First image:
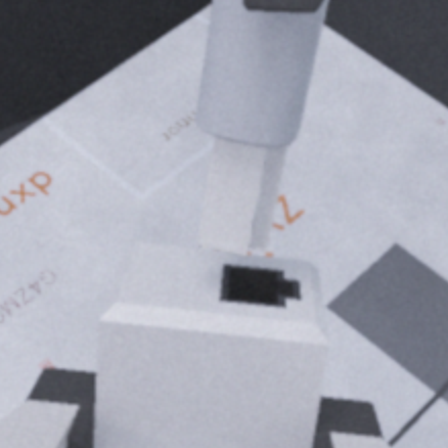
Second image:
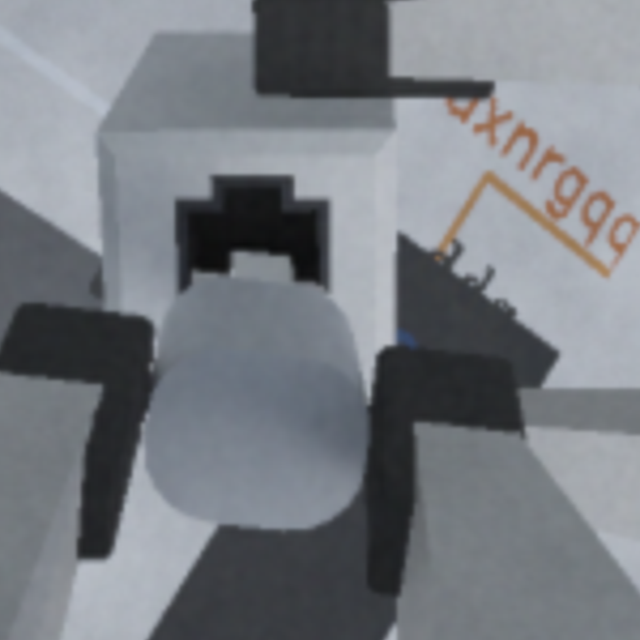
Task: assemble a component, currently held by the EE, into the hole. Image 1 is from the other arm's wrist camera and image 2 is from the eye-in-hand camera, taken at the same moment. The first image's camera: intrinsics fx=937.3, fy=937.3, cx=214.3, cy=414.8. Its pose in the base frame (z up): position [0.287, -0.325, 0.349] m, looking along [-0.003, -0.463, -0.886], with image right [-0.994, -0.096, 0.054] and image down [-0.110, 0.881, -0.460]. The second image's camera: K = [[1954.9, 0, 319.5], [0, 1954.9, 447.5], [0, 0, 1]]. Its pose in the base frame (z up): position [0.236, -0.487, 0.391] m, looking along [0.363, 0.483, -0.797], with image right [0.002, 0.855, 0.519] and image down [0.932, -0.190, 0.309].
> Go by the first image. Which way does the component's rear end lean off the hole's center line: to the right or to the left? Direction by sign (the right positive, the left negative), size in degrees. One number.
4

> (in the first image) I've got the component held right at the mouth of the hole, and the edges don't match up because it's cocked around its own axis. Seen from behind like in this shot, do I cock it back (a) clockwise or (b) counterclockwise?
b

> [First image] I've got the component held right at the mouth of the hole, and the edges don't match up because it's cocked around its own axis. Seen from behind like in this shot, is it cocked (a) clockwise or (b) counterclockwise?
a

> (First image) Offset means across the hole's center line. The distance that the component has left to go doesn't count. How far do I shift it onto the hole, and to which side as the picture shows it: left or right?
4.2 mm to the right

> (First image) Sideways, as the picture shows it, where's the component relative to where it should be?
Too far left

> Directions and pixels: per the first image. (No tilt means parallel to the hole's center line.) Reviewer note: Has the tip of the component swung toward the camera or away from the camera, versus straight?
The tip has swung 3° away from the camera.

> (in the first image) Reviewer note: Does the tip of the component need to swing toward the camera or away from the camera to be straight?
The tip needs to swing 3° toward the camera.
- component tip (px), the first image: [228, 236]
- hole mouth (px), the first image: [253, 285]
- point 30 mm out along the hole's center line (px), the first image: [281, 61]
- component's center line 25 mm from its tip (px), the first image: [262, 46]
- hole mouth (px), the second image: [253, 247]
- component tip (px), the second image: [254, 314]
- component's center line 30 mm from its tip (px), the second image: [256, 409]
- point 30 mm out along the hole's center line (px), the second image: [232, 352]
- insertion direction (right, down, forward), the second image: [0.02, -0.36, 0.93]
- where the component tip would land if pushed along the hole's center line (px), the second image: [258, 291]
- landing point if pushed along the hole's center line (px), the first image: [223, 283]
